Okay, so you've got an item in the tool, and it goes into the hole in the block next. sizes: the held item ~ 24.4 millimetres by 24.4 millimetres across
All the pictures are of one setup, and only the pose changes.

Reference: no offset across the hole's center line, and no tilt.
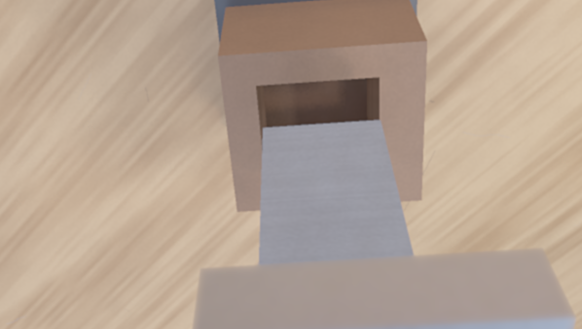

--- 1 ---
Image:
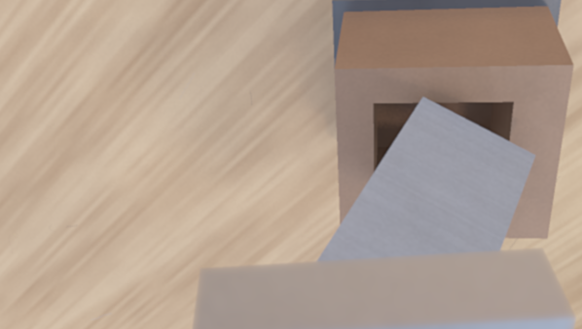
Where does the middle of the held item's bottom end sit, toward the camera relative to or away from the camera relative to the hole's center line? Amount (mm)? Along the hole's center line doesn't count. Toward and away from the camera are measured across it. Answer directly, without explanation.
Toward, 0.7 mm
